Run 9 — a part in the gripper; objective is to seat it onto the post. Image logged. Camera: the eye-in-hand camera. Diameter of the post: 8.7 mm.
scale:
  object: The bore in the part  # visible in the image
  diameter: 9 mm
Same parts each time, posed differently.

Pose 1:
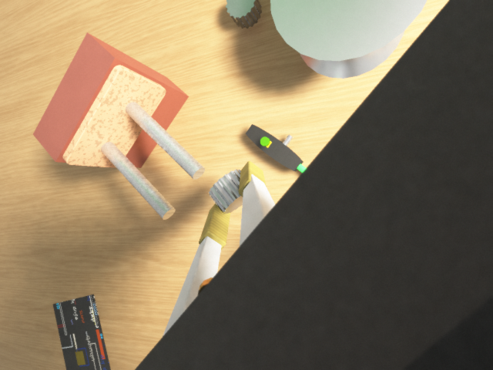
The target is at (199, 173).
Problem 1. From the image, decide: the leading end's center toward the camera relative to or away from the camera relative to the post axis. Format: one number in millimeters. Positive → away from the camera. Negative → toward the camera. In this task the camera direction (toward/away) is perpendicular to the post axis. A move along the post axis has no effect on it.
-2.6
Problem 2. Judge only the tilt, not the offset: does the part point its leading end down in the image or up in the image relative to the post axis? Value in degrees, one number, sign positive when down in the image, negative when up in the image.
-7.7
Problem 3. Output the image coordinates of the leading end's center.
(224, 182)
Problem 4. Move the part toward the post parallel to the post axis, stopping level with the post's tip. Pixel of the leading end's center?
(205, 164)
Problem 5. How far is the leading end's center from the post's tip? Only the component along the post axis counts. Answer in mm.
15.2 mm

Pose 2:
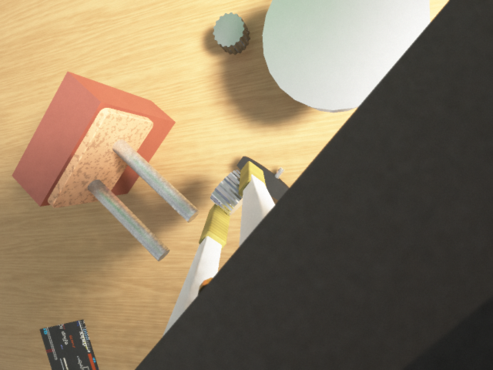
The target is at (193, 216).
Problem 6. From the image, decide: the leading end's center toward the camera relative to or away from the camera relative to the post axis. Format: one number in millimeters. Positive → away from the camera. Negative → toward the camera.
-9.4
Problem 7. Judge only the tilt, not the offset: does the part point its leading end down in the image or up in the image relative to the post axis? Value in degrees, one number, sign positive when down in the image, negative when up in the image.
-0.7
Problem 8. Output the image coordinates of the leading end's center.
(224, 184)
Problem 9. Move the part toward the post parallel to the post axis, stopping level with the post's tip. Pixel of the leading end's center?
(220, 181)
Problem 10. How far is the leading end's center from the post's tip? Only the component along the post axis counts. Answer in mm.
2.3 mm

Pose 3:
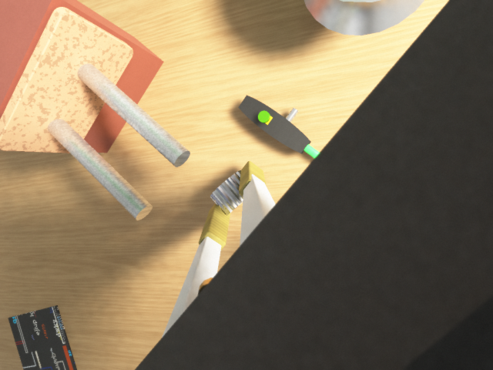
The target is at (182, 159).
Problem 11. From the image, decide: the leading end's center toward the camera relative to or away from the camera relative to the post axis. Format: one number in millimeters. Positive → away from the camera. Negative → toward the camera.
31.7
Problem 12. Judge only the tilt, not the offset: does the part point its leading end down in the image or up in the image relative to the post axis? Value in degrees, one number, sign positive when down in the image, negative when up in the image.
-7.2
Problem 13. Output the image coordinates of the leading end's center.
(225, 183)
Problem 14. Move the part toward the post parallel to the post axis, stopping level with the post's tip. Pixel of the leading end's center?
(207, 167)
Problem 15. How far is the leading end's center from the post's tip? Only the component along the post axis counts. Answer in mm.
12.7 mm
